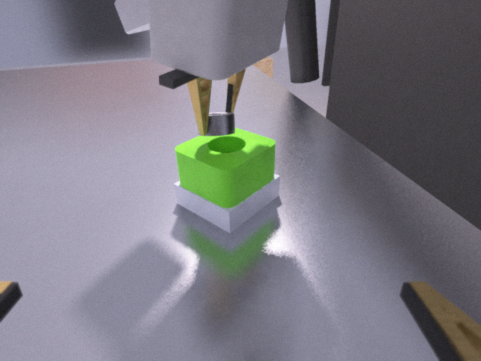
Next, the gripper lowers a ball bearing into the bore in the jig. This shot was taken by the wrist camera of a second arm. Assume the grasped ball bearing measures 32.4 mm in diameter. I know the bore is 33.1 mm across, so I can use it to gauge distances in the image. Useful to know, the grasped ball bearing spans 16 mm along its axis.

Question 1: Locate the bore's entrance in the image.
(226, 143)
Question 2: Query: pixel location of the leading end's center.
(216, 133)
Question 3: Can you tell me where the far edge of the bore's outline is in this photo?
(226, 136)
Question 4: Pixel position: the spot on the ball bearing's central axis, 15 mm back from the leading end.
(215, 115)
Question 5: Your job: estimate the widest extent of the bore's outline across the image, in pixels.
38 px
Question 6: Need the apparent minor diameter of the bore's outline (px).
16 px
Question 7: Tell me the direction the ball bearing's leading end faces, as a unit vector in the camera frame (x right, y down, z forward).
[0.04, 0.96, 0.28]
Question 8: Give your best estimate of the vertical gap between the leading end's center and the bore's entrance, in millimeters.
11.5 mm
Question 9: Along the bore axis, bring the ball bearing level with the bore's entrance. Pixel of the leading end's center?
(217, 145)
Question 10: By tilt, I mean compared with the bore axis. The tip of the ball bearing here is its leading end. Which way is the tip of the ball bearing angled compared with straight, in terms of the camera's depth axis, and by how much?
Toward the camera, 15°
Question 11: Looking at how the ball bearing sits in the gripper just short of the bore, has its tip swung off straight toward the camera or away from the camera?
Its tip has swung 15° toward the camera.
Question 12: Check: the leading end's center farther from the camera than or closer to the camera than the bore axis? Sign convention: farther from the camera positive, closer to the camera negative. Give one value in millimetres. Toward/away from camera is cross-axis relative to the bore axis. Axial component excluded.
-2.5
